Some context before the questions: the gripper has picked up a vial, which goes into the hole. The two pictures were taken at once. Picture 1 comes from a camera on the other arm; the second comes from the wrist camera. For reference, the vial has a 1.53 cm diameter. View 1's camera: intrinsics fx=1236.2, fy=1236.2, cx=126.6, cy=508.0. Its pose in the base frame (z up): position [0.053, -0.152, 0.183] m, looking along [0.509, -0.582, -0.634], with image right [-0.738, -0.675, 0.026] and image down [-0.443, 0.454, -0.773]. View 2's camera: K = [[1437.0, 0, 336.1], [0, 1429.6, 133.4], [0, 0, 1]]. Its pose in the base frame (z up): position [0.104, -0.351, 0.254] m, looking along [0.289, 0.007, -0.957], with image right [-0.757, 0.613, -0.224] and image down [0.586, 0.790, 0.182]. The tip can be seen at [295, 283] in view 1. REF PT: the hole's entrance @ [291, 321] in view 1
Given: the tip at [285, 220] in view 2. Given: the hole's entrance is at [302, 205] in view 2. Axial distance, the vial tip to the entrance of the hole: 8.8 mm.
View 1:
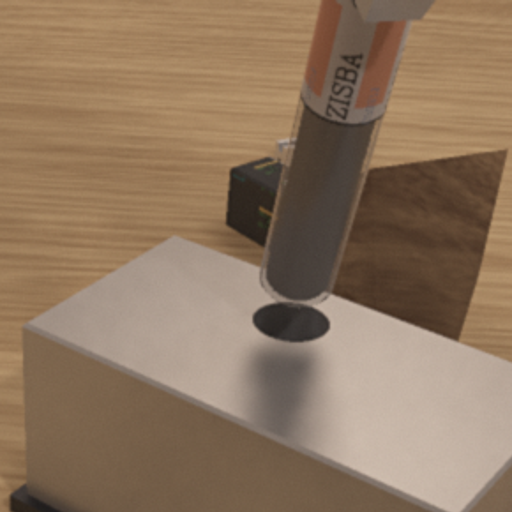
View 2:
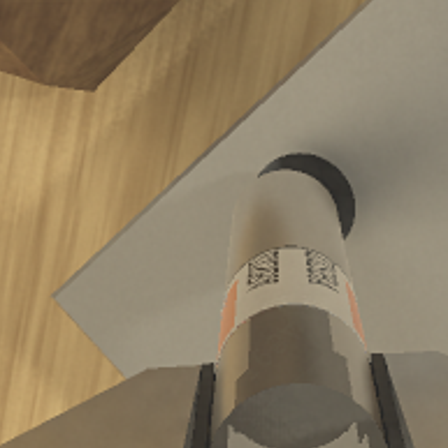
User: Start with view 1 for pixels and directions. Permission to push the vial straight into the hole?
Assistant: No. Tilt the vial's tail end 5.5 deg left and 14.7 deg away from the camera, pivoting on its tip. Then slide it straight in.
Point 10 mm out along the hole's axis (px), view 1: [296, 279]
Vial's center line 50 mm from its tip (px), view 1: [350, 73]
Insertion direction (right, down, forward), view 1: [-0.03, 0.77, 0.63]
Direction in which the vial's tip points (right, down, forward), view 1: [-0.08, 0.57, 0.81]
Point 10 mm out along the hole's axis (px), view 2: [285, 221]
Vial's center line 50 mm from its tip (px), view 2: [290, 325]
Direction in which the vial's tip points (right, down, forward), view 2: [-0.05, -0.17, 0.98]
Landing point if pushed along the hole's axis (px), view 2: [300, 206]
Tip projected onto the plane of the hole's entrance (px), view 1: [290, 320]
